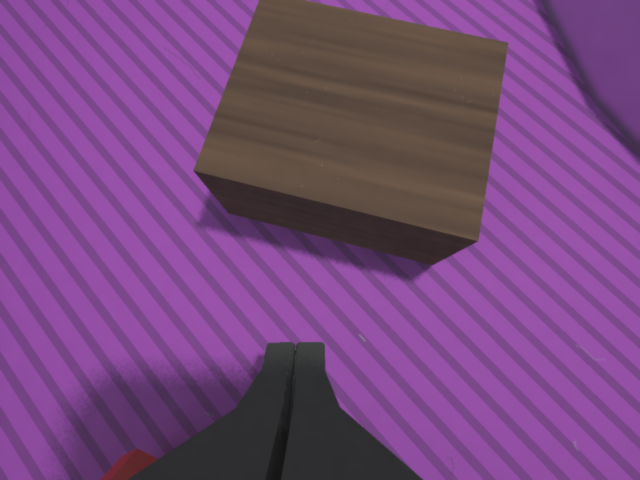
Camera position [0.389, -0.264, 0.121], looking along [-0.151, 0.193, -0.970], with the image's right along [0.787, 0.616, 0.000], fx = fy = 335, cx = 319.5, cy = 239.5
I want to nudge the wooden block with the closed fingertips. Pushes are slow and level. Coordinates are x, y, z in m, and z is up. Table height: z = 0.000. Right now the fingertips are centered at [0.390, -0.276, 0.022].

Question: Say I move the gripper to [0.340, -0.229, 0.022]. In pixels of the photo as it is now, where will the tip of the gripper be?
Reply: [268, 145]

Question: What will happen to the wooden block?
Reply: It slides, and turns clockwise by about 25° (seen from above).

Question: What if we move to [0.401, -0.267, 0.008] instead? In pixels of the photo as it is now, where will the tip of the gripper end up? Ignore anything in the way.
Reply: [344, 355]
